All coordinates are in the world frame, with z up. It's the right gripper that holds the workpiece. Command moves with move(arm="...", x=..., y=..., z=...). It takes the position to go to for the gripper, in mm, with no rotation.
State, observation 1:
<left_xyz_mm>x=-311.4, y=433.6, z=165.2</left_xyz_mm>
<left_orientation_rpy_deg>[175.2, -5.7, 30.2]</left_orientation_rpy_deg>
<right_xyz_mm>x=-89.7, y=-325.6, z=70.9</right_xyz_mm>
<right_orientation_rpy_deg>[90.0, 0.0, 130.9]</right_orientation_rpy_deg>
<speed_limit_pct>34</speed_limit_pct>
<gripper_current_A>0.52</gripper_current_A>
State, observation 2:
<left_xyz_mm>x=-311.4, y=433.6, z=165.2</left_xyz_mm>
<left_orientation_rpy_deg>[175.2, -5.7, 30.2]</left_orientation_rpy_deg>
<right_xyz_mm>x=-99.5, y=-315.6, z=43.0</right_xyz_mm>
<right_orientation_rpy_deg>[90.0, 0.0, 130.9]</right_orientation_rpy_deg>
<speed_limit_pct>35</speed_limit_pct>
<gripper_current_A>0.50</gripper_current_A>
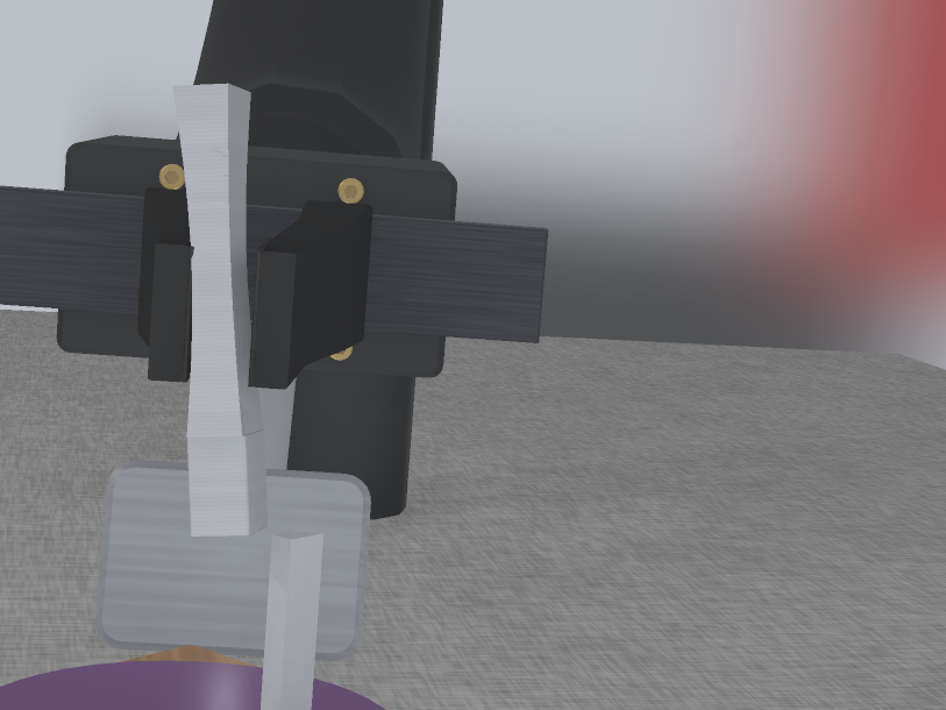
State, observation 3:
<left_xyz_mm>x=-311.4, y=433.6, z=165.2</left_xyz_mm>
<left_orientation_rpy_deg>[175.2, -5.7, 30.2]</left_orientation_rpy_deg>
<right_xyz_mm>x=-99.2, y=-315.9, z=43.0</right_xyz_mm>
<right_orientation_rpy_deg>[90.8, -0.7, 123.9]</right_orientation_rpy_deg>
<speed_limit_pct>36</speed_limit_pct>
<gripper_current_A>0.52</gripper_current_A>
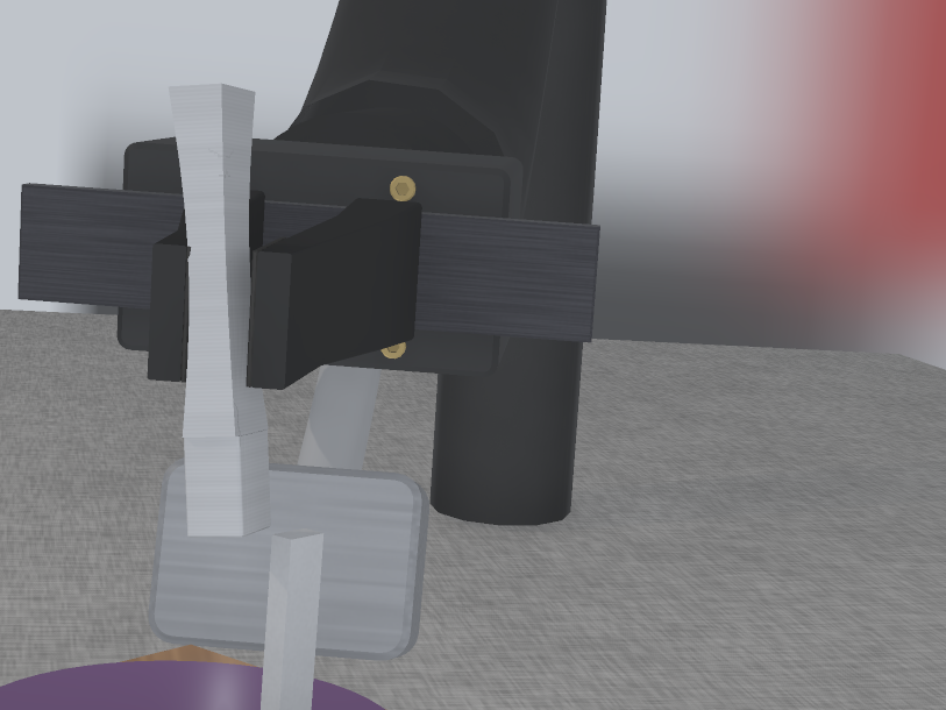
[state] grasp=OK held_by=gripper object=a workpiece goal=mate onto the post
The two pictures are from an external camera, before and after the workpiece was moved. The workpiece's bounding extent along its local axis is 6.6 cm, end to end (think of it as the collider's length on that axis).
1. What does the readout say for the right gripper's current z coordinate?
43.0
